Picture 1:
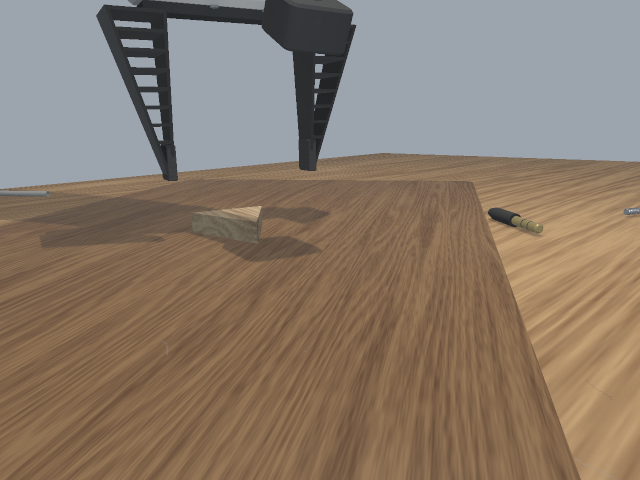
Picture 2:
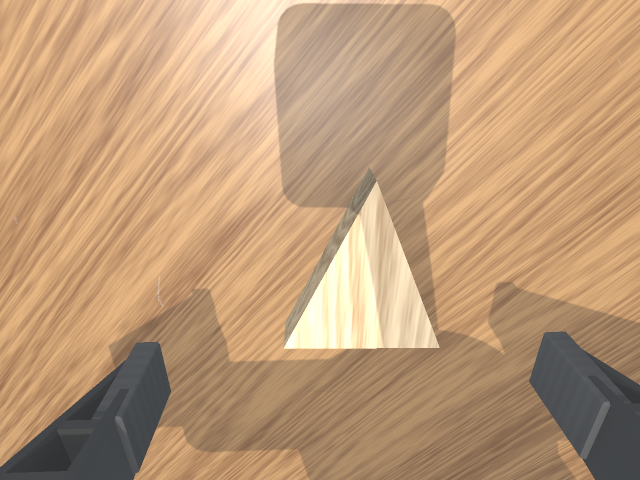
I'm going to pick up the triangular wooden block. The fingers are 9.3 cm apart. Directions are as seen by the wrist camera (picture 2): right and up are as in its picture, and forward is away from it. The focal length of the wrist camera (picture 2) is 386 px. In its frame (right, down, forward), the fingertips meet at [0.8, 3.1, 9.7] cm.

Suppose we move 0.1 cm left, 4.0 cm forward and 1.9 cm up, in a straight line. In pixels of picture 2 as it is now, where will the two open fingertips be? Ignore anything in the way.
[207, 274] and [468, 268]

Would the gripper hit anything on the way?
Yes.

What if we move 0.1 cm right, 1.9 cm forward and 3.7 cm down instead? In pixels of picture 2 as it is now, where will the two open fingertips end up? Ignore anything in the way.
[196, 472] and [505, 462]

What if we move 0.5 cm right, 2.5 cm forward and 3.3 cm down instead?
[215, 445] and [508, 435]

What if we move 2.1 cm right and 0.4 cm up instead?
[252, 352] and [619, 343]

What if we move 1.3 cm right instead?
[220, 367] and [588, 357]

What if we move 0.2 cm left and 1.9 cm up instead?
[158, 292] and [527, 284]
